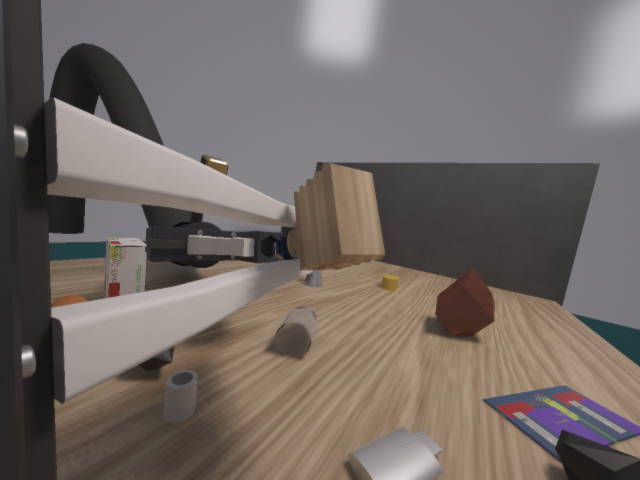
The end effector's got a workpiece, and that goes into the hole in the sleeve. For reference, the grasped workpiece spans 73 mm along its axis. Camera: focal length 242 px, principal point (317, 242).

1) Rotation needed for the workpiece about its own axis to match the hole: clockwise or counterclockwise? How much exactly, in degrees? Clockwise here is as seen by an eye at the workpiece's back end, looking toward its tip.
1° counterclockwise
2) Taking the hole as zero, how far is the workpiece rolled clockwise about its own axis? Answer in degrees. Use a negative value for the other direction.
1
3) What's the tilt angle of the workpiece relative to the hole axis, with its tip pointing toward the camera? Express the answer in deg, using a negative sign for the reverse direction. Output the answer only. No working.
-10
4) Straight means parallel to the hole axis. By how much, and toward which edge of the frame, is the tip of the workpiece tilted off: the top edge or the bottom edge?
13° toward the bottom edge
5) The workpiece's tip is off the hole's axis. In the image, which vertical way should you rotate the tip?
Up
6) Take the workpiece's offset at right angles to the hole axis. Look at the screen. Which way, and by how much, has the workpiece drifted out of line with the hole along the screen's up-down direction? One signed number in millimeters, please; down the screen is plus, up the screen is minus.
+1.7 mm
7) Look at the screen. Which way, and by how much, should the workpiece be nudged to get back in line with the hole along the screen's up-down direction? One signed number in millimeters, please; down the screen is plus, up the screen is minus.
-1.7 mm
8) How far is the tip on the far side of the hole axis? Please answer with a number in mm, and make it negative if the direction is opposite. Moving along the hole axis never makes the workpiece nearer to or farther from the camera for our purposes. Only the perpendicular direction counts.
-5.4
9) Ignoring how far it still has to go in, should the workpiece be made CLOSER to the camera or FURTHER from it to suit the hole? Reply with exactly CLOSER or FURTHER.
FURTHER
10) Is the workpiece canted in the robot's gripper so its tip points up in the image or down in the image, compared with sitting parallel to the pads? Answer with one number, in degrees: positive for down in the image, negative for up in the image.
12
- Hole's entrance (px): (270, 247)
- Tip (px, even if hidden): (281, 250)
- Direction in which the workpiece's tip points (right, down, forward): [-0.51, 0.23, 0.83]
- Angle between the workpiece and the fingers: 61°
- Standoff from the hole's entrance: 21.9 mm
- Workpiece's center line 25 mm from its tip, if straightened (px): (306, 251)
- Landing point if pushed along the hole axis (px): (263, 249)
